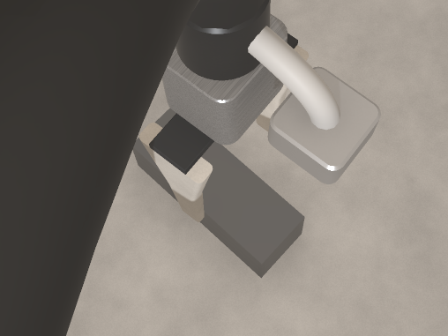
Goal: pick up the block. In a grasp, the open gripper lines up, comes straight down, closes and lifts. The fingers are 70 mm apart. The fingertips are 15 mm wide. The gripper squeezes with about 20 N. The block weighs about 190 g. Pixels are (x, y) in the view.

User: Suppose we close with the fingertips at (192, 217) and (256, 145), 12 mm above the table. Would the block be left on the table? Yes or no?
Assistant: No
